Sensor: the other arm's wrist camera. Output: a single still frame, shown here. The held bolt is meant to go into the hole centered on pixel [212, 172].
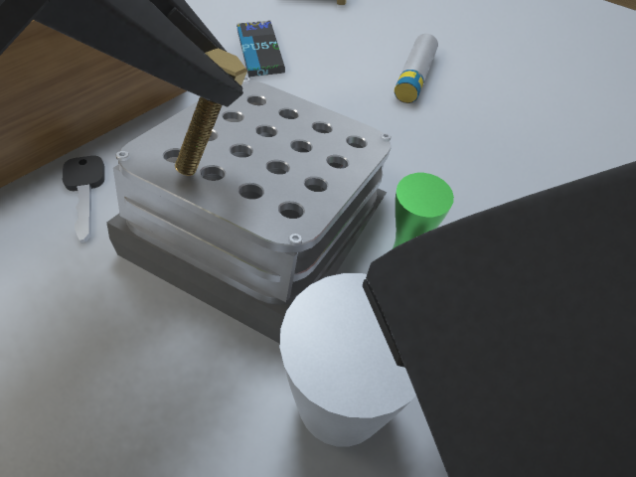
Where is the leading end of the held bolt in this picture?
(185, 168)
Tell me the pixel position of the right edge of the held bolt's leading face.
(195, 171)
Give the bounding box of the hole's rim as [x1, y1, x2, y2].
[200, 165, 224, 179]
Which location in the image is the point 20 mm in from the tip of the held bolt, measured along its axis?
(201, 126)
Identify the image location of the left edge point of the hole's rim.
(200, 172)
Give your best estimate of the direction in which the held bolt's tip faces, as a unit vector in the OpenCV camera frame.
[-0.44, 0.65, 0.62]
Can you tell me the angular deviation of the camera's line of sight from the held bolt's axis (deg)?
52
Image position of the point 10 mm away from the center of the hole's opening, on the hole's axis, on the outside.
(213, 150)
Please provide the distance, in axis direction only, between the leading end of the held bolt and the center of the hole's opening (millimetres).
2.9
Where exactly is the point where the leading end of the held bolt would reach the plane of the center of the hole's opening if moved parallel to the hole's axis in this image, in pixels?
(185, 175)
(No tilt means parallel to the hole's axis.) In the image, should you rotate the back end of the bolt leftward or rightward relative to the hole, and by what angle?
Leftward, 17°
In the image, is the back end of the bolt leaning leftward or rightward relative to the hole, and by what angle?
Rightward, 17°
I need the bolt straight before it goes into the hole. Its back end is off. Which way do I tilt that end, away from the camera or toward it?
Away from the camera.
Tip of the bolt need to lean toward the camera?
Yes
